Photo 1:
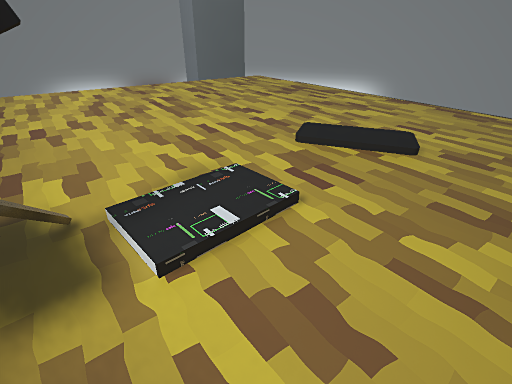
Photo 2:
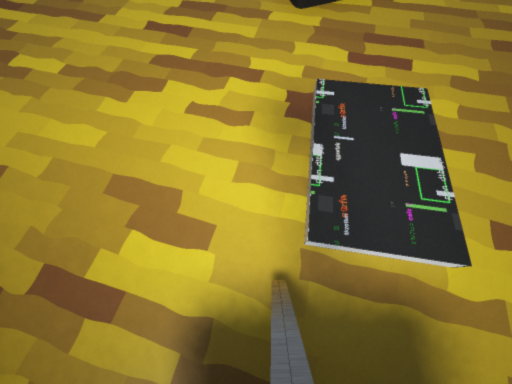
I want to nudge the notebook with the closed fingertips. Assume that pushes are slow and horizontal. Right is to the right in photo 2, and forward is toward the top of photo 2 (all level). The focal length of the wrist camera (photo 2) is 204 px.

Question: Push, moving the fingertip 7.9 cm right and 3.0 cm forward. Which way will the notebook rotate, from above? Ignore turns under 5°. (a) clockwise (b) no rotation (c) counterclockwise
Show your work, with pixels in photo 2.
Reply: The push goes from [278, 282] to [401, 230].
In photo 2, it goes mostly right.
The center of mass is at [373, 156].
The push's line passes below the center of mass.
Pushing right, below the center of mass, turns it counterclockwise.
Answer: c

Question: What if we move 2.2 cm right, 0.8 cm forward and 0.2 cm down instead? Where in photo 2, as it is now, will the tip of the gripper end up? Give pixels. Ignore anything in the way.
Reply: [314, 268]

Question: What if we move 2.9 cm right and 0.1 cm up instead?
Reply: [328, 282]

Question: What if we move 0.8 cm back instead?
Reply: [278, 297]

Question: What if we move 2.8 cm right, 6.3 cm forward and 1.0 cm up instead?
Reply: [318, 177]

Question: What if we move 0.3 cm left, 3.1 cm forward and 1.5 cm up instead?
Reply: [272, 224]
